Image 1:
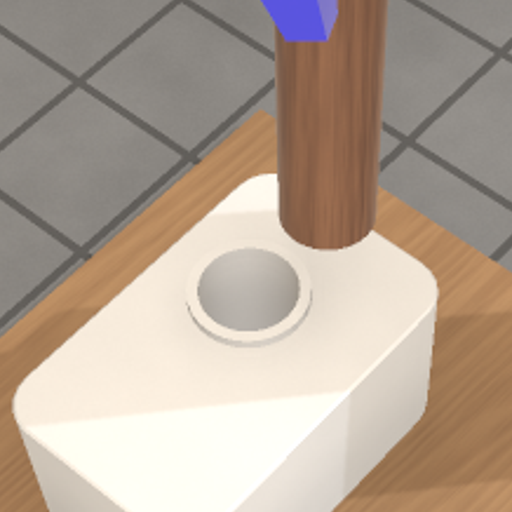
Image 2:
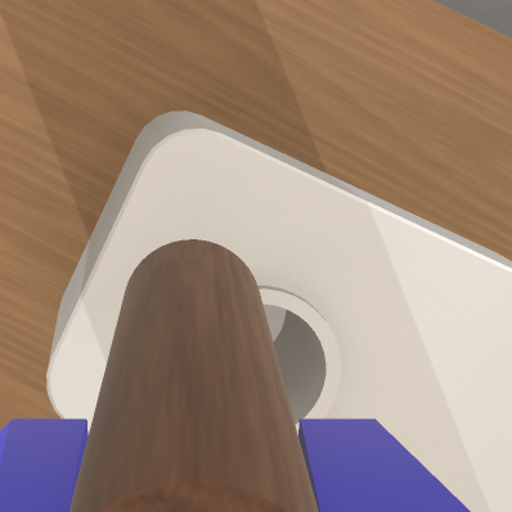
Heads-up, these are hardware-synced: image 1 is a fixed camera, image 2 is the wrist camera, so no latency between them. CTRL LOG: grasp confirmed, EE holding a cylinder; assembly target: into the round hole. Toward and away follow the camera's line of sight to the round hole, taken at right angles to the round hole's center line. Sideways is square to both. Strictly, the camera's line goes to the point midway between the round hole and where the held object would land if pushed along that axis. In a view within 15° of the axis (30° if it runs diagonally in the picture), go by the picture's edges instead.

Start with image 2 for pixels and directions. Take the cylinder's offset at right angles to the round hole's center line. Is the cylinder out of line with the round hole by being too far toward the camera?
Yes

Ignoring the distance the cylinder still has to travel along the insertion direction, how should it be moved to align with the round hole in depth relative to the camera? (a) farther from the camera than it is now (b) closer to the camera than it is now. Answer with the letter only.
a

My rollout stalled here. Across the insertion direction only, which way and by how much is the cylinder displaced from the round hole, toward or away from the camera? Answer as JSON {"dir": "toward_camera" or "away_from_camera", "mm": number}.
{"dir": "toward_camera", "mm": 18.3}

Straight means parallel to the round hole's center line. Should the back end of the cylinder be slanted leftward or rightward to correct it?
It should be slanted rightward.

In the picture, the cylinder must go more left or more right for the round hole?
More right

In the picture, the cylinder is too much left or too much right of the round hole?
Too much left

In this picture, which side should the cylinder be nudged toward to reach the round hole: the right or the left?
It should be nudged toward the right.
